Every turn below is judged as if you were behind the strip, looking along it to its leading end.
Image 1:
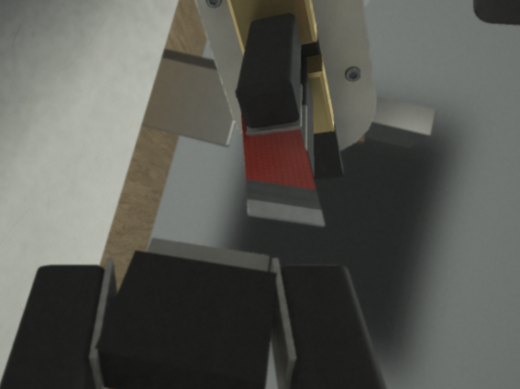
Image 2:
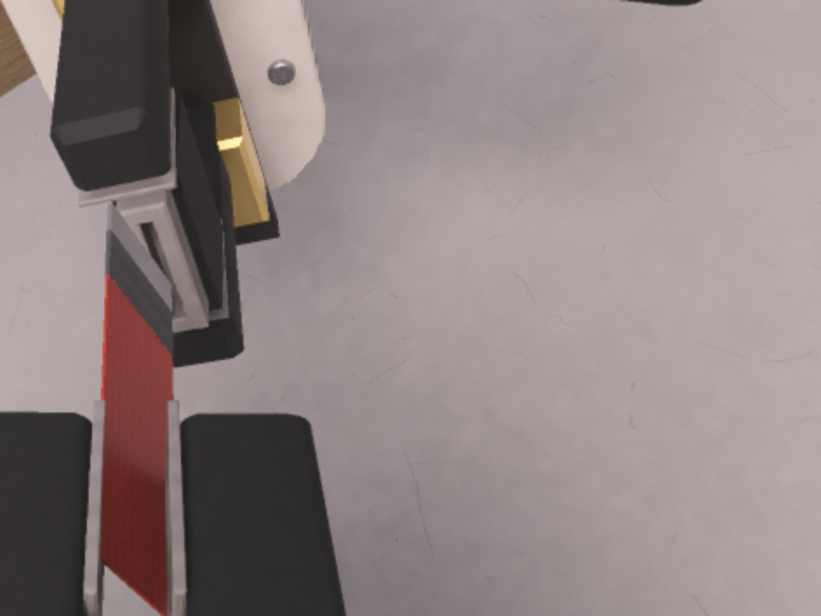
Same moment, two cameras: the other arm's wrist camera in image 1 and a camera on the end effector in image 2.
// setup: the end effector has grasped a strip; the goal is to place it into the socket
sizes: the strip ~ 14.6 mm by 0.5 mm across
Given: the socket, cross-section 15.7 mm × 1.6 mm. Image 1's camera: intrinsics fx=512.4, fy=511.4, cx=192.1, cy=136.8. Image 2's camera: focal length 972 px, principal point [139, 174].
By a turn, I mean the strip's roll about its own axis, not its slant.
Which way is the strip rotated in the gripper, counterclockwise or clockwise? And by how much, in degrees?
Counterclockwise, 27 deg
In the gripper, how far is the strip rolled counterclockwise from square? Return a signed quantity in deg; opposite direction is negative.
27
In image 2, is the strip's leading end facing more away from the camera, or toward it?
Away
